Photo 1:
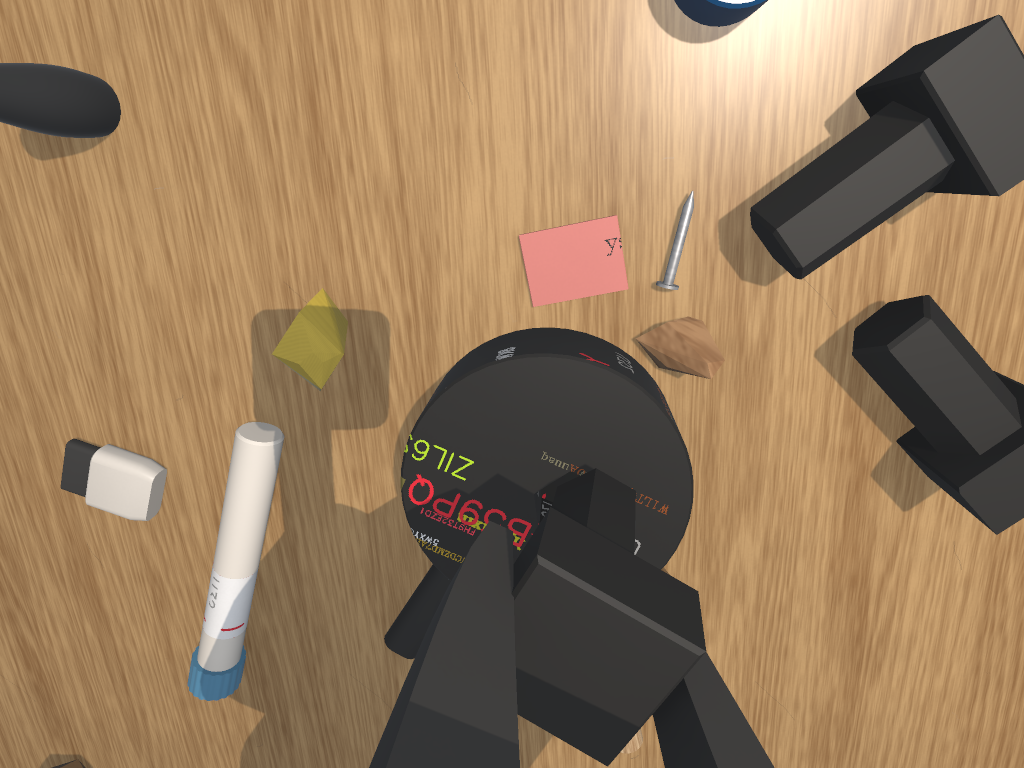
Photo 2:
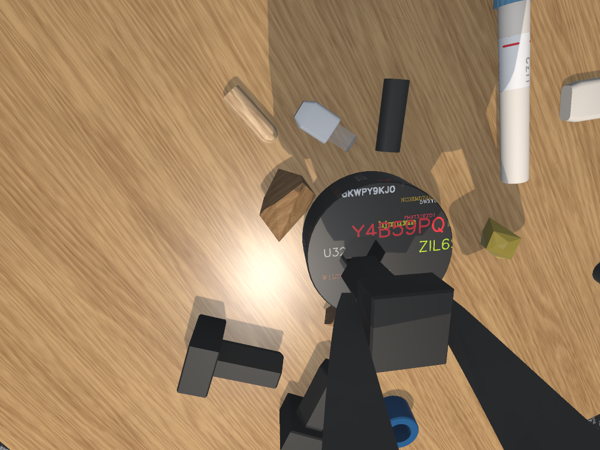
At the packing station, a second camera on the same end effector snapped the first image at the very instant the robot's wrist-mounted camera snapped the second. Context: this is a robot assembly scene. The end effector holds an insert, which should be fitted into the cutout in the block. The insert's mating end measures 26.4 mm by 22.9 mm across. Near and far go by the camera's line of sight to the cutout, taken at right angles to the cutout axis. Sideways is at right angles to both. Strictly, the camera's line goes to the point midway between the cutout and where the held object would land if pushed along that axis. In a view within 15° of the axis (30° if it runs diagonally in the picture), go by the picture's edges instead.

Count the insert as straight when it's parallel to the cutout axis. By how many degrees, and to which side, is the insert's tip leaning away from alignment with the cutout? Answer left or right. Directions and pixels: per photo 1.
6 degrees, right
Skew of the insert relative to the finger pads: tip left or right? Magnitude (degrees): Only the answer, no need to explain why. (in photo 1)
Right, 10°
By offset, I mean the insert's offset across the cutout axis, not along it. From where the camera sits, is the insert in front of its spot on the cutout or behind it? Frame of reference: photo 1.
in front
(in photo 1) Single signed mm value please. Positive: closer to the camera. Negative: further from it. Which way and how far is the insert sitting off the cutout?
6.0
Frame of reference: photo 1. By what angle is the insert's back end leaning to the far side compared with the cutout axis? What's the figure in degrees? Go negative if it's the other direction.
-1
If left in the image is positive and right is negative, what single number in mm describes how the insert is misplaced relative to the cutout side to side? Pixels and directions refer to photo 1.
-6.7 mm
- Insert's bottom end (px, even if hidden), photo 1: x=596, y=506
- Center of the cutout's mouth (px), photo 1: x=574, y=511
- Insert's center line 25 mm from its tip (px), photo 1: x=589, y=554
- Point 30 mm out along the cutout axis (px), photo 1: x=575, y=568
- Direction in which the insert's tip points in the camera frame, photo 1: [0.19, -0.30, 0.93]
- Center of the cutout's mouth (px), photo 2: x=363, y=254
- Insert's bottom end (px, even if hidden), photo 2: x=361, y=273
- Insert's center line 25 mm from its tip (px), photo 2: x=377, y=291
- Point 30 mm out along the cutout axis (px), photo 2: x=376, y=276
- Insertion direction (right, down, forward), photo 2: [-0.07, -0.30, 0.95]
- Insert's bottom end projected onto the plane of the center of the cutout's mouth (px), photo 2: x=358, y=267
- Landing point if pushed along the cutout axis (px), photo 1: x=595, y=493
